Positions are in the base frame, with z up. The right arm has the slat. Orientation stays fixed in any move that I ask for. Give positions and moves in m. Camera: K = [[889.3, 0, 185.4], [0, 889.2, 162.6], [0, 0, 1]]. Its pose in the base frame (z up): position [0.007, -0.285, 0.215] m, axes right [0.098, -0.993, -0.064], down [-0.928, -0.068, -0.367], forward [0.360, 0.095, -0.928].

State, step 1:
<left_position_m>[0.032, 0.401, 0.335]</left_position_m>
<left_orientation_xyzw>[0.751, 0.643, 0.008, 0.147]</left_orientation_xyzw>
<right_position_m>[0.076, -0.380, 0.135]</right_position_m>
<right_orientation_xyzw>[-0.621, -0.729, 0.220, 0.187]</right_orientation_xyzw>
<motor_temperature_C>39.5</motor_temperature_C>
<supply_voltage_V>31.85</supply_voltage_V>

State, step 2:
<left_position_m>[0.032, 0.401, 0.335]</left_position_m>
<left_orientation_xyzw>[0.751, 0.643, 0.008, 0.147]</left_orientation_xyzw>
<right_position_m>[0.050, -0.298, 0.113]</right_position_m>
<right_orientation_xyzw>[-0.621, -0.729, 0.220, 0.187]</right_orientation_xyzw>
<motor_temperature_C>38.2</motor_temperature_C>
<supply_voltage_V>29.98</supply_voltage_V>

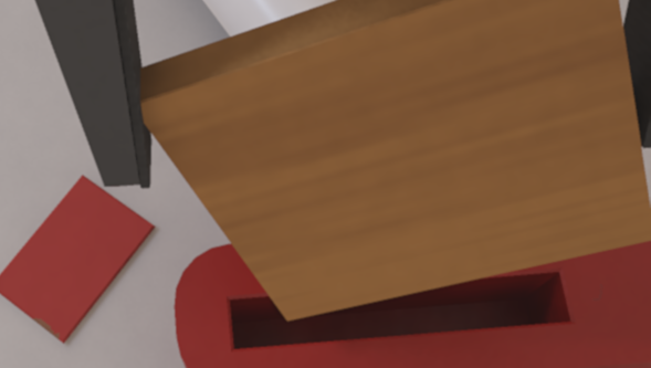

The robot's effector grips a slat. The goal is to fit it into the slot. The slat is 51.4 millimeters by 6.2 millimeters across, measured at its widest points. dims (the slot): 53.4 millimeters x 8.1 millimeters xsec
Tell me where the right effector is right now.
[0.050, -0.298, 0.113]
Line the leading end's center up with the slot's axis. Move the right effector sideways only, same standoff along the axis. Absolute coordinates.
[0.047, -0.292, 0.113]
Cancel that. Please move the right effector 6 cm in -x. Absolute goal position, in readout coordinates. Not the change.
[-0.010, -0.298, 0.113]
